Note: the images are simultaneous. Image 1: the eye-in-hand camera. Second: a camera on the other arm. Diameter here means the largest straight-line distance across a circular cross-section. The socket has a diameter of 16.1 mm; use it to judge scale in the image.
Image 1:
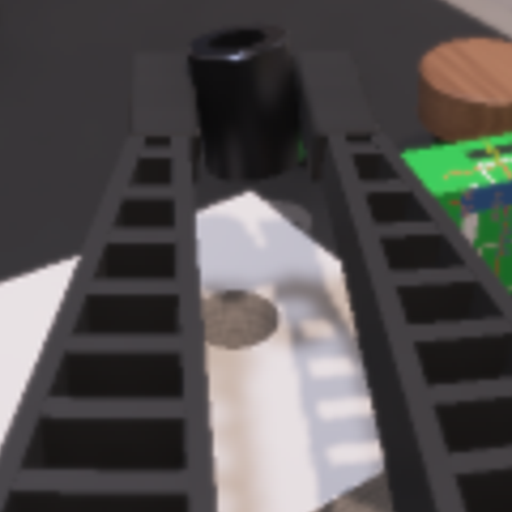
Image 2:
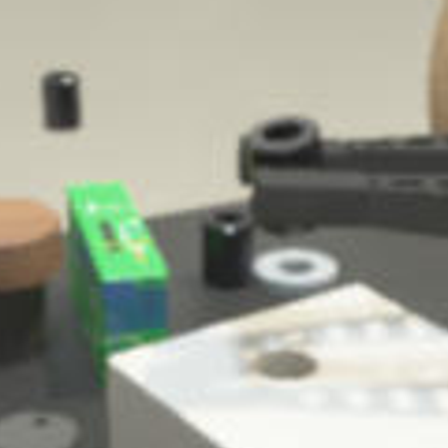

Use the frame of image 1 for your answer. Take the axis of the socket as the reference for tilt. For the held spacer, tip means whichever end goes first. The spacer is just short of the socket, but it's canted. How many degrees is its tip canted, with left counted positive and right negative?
-8°
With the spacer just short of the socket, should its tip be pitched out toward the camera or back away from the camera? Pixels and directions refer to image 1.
Back away from the camera
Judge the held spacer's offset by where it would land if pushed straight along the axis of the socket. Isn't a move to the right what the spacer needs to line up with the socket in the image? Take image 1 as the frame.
No
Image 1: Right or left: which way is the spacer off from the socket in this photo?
It's off to the right.
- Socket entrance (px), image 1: (234, 318)
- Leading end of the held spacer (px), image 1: (255, 159)
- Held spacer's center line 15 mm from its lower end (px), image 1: (242, 72)
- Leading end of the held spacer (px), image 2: (291, 217)
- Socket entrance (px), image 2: (285, 365)
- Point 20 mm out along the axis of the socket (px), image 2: (288, 285)
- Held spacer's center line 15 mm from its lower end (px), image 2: (285, 155)
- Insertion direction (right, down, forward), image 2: [0.02, 0.84, 0.54]
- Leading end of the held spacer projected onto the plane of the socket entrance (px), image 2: (285, 358)
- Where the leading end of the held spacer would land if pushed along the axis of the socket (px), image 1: (253, 319)
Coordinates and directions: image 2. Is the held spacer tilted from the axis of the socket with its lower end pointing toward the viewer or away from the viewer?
Away
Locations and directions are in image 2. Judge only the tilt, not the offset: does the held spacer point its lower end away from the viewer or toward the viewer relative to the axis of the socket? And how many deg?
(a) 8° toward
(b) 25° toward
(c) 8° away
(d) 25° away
c
